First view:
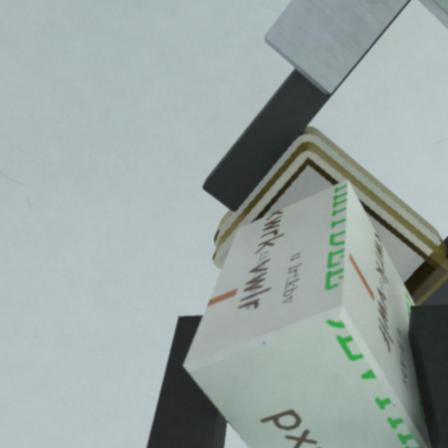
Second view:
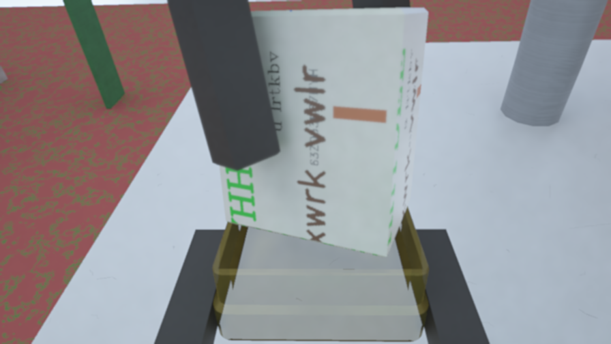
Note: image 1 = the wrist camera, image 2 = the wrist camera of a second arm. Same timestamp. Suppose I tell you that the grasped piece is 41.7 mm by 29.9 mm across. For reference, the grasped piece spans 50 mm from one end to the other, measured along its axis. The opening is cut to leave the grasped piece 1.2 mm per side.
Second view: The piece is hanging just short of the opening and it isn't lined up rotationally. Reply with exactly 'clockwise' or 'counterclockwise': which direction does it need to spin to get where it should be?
counterclockwise

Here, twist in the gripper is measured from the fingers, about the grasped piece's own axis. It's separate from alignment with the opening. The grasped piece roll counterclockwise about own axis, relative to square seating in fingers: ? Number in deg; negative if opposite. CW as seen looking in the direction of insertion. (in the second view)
+25.3

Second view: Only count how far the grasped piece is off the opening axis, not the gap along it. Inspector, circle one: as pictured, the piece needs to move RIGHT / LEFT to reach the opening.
Left

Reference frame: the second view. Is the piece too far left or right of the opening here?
right

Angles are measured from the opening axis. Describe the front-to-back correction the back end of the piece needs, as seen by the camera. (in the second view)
Leaning toward the camera

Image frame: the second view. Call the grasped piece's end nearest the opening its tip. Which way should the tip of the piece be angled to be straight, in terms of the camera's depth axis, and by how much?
Away from the camera, 7.7°
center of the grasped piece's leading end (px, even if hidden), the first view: [331, 269]
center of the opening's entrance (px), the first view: [333, 266]
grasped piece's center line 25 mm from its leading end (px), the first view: [326, 332]
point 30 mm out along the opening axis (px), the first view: [339, 330]
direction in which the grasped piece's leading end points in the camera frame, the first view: [0.08, -0.47, 0.88]
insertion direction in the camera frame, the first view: [-0.01, -0.37, 0.93]
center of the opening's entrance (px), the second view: [319, 220]
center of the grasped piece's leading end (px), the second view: [322, 212]
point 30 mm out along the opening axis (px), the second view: [319, 119]
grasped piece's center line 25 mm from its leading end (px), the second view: [322, 122]
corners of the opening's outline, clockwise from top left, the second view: [248, 189], [390, 188], [412, 263], [228, 262]
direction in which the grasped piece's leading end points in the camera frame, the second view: [0.02, 0.92, 0.39]
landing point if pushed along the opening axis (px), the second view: [322, 220]
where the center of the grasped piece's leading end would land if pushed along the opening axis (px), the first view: [330, 264]
